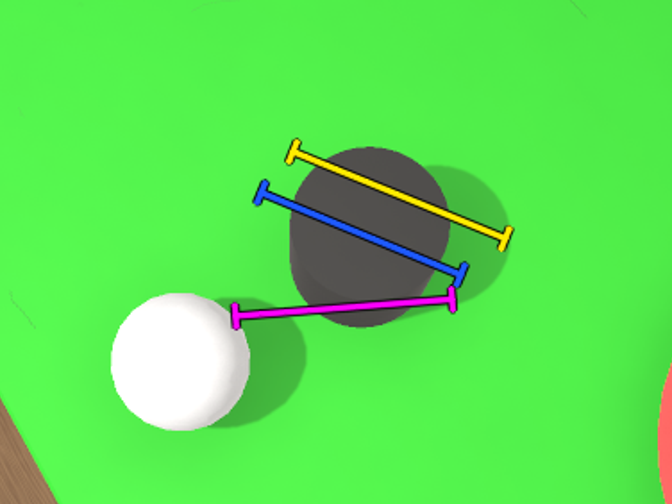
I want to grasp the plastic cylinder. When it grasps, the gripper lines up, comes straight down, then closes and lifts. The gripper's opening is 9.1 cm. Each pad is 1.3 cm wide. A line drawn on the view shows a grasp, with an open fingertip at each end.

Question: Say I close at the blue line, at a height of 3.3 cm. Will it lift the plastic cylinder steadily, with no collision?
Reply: Yes
